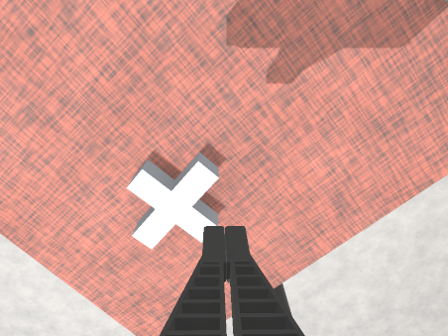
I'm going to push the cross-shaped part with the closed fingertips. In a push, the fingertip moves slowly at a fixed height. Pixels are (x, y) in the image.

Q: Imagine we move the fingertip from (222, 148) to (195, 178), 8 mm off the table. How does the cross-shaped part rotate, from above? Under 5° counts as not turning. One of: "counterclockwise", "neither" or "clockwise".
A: neither
